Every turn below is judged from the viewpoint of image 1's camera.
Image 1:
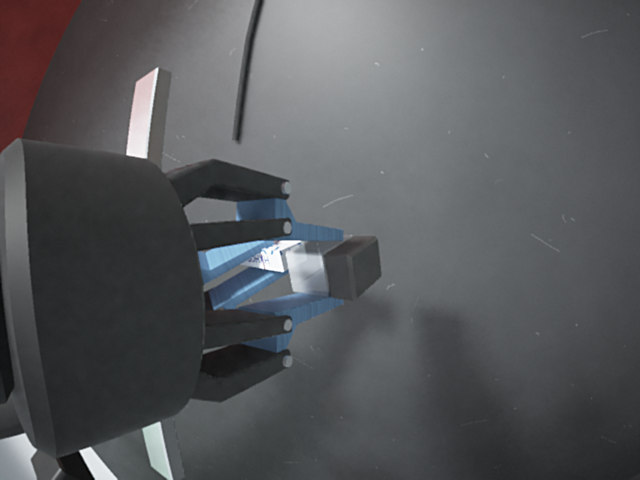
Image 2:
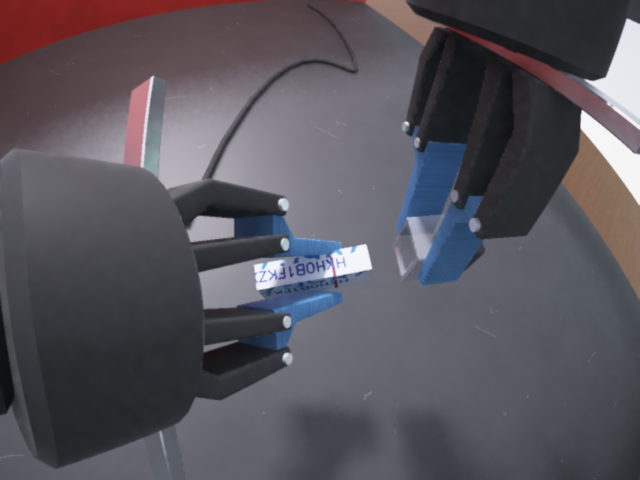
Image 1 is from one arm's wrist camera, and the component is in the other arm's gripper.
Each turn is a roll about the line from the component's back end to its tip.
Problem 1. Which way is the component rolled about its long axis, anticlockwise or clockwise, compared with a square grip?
clockwise
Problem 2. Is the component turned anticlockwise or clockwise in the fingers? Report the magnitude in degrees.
clockwise, 24°
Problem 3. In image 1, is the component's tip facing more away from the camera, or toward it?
toward
